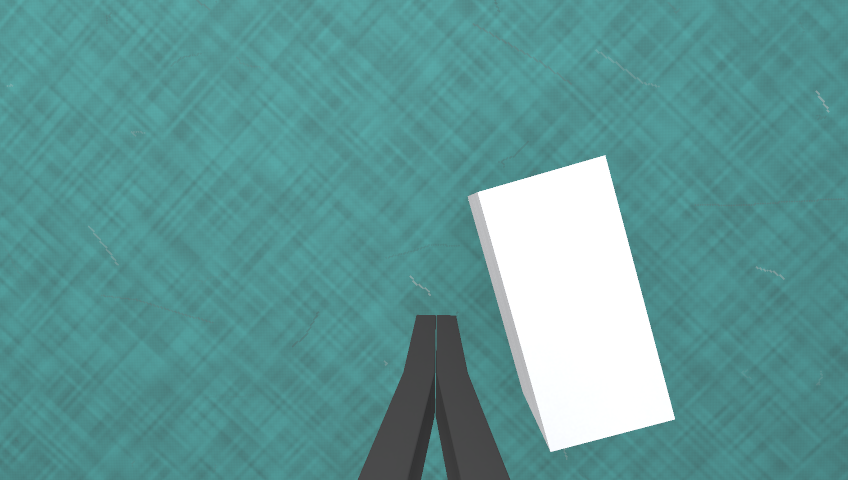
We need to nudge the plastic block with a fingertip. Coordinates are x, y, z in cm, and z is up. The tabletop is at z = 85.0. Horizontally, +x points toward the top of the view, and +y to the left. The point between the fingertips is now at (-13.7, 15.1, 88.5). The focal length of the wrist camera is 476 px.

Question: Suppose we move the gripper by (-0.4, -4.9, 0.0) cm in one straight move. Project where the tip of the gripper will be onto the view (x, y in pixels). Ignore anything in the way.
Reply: (617, 353)

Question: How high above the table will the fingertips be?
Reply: 3.5 cm

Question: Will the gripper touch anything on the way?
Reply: Yes.

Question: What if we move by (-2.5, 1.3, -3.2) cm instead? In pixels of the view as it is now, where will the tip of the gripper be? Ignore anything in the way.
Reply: (397, 383)

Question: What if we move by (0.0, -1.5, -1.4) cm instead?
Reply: (485, 323)
